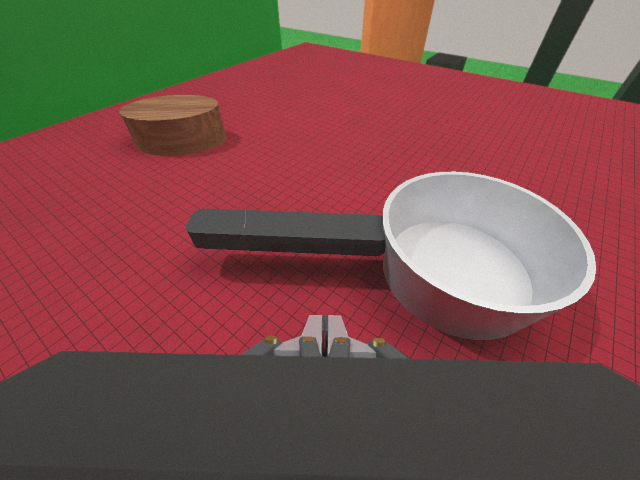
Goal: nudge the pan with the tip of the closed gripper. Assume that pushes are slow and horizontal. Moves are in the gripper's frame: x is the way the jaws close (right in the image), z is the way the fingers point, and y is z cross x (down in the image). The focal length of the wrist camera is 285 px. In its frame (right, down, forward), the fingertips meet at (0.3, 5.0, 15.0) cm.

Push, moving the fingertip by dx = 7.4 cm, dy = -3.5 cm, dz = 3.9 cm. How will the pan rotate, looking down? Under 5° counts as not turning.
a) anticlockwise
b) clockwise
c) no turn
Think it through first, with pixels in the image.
The push goes from (324, 335) to (439, 260).
In the image, it goes mostly right.
The center of mass is at (446, 254).
The push's line passes through the center of mass.
Pushing right, through the center of mass, slides it with almost no turn.
Answer: c

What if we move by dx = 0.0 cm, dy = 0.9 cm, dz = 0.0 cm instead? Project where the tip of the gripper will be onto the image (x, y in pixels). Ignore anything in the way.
(324, 351)
